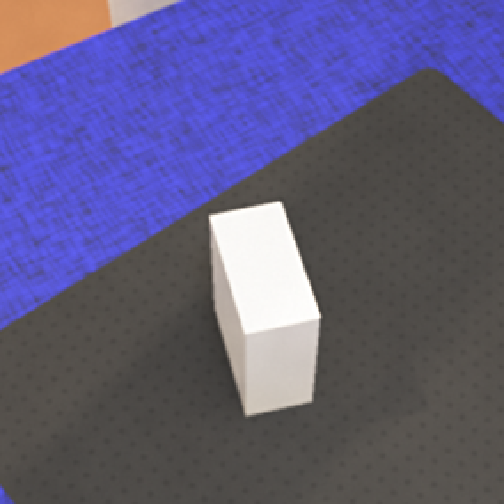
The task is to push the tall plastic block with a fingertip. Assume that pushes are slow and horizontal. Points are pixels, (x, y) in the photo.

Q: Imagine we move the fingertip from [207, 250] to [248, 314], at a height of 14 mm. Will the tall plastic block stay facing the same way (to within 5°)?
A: Yes
